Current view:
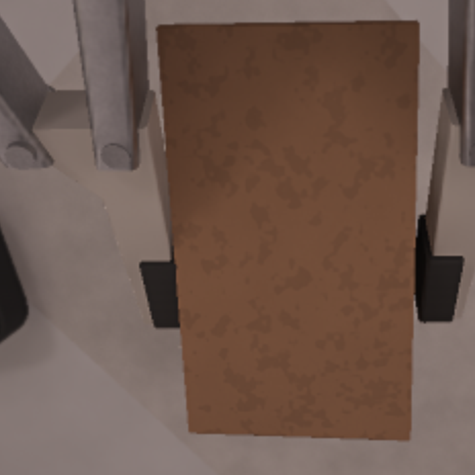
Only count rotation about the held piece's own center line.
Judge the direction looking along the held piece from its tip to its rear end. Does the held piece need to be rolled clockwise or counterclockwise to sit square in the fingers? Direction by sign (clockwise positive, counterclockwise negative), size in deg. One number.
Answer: 8
